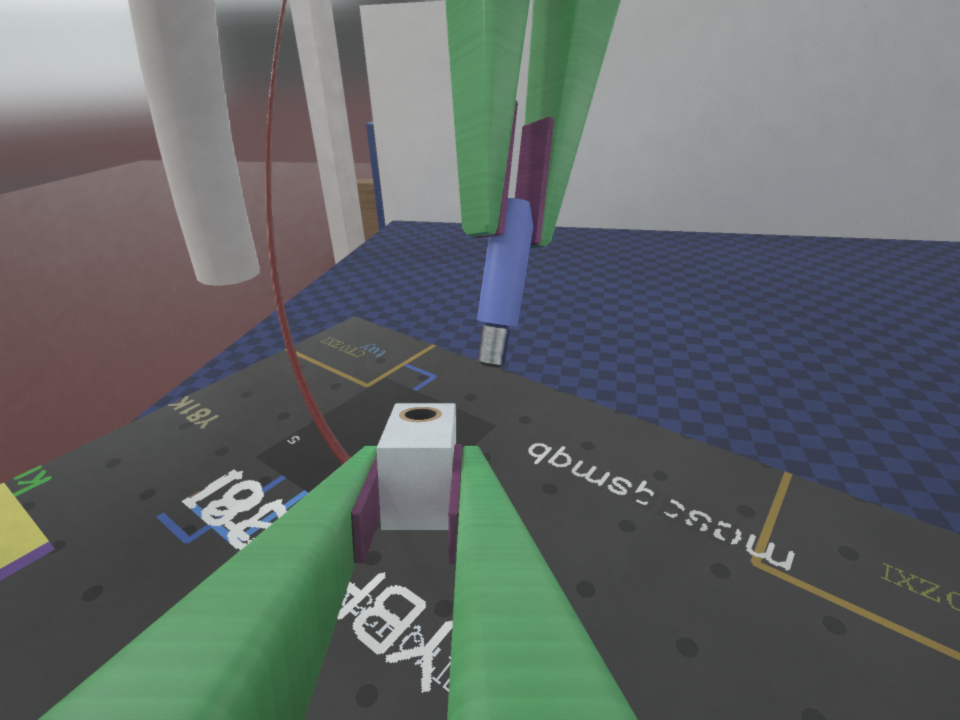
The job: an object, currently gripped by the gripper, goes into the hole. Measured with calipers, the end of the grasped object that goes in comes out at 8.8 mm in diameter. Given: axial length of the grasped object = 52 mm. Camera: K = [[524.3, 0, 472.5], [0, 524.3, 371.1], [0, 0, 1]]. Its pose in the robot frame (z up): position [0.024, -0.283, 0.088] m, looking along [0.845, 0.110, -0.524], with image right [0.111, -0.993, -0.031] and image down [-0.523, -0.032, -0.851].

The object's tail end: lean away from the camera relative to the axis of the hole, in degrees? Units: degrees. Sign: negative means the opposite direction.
7

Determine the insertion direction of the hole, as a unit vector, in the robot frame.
[-0.27, 0.00, -0.96]

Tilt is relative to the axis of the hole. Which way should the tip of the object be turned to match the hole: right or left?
Right

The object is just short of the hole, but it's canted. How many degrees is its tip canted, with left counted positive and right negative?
+8°

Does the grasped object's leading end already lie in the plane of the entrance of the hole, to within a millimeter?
No

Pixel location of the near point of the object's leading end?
(491, 367)

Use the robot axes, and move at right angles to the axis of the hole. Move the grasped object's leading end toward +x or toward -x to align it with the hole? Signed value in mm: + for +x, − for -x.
-24.3

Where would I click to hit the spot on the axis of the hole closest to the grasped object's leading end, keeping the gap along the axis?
(419, 387)

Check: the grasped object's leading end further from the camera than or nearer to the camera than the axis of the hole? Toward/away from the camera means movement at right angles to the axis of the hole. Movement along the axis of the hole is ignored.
Further

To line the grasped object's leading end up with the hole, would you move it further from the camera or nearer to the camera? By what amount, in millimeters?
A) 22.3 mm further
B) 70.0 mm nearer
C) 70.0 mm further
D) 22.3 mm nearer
D

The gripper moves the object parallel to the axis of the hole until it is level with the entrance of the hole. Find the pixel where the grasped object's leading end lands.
(490, 389)

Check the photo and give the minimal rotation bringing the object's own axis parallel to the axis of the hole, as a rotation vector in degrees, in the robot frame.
[-7, -8, 2]

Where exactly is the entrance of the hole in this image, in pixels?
(420, 414)

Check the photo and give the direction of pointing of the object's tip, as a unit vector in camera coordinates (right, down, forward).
[-0.14, 0.98, 0.16]

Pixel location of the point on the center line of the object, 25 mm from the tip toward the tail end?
(502, 288)

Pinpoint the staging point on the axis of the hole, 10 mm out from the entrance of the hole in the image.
(419, 380)

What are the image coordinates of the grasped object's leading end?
(490, 365)

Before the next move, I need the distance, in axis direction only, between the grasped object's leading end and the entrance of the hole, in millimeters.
8.1
